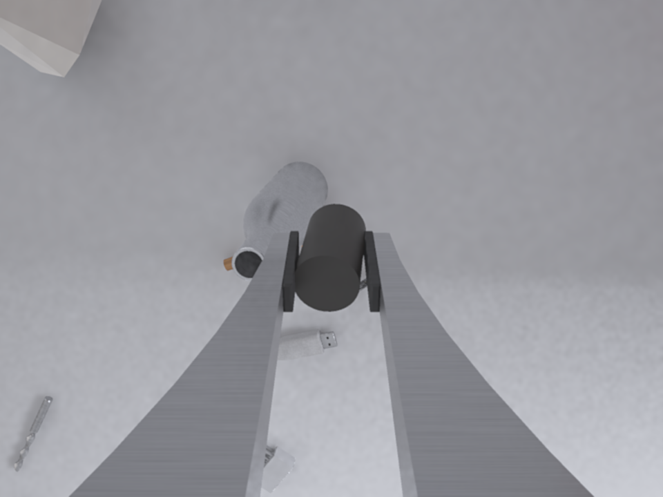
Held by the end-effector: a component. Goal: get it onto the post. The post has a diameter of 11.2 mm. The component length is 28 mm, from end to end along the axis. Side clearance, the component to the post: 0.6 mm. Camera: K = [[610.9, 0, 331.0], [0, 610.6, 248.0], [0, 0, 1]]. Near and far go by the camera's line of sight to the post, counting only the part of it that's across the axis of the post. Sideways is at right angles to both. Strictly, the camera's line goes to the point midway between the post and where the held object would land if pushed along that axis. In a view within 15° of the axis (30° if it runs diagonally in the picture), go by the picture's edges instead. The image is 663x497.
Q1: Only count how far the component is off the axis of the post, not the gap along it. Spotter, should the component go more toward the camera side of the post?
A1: No
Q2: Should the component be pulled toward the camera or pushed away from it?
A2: pushed
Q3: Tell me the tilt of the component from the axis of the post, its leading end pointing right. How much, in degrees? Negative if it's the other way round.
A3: -6
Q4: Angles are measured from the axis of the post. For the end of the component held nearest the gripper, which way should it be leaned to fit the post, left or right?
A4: left
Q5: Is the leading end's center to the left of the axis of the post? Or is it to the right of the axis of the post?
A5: right
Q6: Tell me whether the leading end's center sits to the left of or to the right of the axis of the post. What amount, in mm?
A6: right, 17.8 mm
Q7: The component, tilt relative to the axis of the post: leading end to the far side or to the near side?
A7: near side
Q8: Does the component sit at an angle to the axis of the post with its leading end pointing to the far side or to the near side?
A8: near side
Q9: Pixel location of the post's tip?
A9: [248, 264]
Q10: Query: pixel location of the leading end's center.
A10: [337, 229]
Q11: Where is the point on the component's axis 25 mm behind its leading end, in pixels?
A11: [327, 278]
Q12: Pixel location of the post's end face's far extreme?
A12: [241, 278]
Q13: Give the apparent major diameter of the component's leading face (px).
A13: 58 px
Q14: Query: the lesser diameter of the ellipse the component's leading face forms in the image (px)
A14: 50 px
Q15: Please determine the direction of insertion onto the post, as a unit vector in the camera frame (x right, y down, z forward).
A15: [0.11, -0.33, 0.94]
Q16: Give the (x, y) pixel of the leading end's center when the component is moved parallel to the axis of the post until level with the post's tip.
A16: [341, 216]
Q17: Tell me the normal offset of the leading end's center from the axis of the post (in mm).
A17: 33.2 mm
